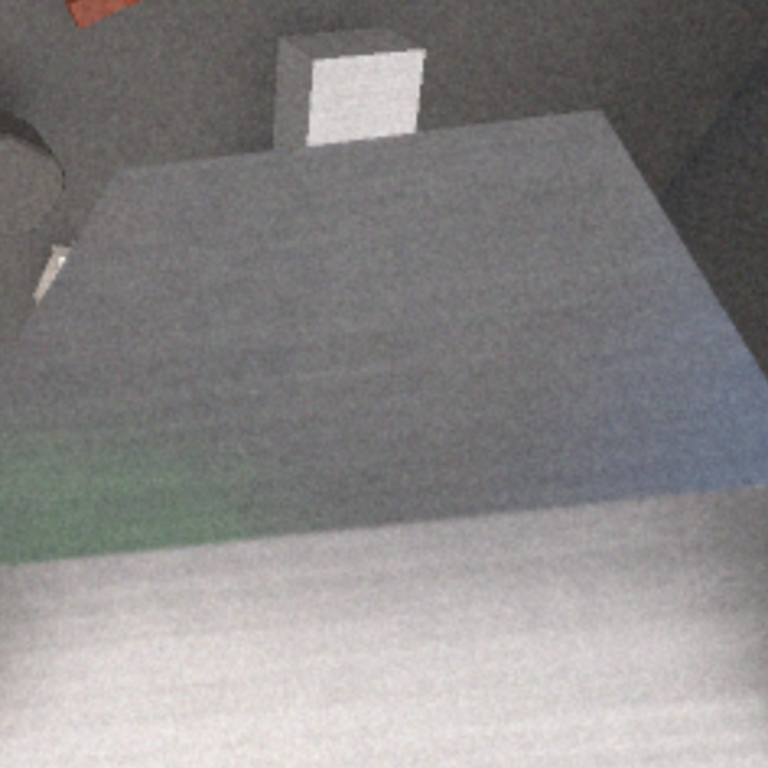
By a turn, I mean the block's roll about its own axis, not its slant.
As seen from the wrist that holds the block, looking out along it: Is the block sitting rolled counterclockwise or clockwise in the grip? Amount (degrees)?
Counterclockwise, 7°

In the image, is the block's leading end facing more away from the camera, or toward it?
Away
